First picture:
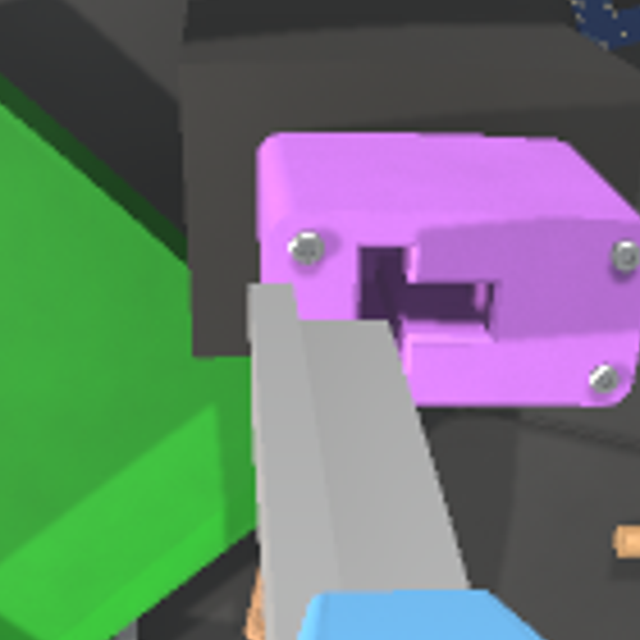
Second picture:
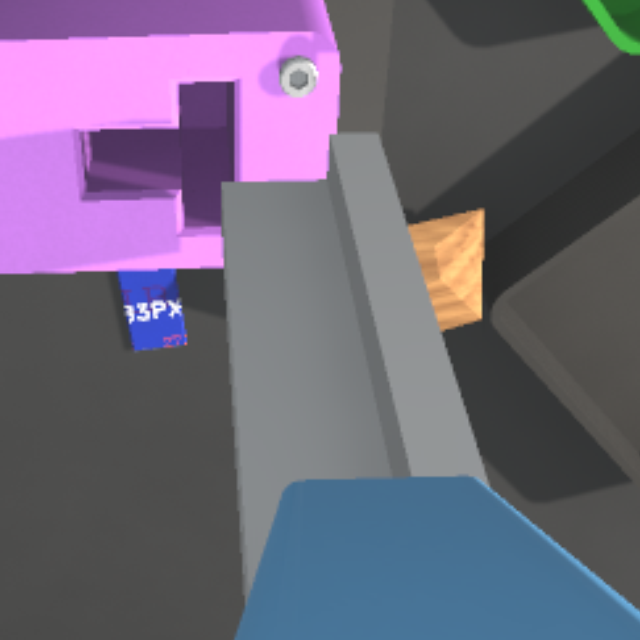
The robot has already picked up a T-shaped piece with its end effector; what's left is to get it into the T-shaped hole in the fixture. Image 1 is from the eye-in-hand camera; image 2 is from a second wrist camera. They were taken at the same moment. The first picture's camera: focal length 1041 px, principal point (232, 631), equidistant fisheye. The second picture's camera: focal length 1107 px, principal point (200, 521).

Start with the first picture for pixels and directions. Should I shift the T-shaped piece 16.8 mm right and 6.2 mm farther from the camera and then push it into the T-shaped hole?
Yes. It's already straight, so go ahead.
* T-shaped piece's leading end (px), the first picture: (318, 343)
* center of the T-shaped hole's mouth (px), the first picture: (427, 311)
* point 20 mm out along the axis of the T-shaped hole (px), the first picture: (452, 374)
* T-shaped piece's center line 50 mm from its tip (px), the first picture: (359, 568)
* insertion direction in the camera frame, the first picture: [-0.02, -0.68, 0.73]
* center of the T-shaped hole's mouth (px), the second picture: (158, 162)
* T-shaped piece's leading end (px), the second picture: (296, 207)
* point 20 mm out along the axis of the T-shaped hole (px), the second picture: (156, 234)
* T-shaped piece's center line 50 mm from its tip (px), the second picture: (338, 454)
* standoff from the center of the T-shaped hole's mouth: 12.4 mm
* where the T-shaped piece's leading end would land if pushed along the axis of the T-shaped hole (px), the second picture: (289, 164)
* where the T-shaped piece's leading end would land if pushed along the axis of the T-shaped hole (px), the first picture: (311, 306)

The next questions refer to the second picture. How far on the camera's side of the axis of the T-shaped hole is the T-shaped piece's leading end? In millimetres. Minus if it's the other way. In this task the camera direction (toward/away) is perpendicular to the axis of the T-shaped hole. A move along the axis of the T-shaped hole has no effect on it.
-1.9
